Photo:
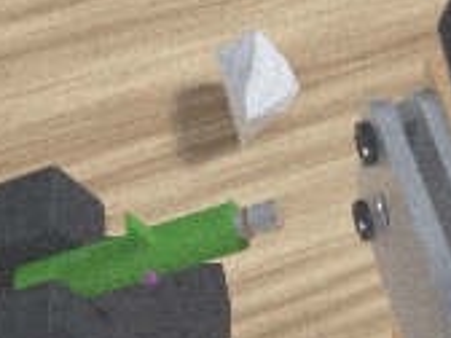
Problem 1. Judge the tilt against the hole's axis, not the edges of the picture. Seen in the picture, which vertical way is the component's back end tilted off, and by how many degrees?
Down, 3°

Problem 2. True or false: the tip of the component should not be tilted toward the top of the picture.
True

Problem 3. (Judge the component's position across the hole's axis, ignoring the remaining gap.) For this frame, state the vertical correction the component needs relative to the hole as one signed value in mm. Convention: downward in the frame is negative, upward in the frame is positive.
-3 mm

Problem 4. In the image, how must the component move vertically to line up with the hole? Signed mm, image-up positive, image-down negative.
-3 mm

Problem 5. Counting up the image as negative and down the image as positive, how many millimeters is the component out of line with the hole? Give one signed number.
-3 mm

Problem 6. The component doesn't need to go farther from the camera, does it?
No, it doesn't.

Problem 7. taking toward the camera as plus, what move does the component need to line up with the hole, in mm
+7 mm

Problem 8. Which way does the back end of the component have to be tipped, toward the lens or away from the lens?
Toward the lens
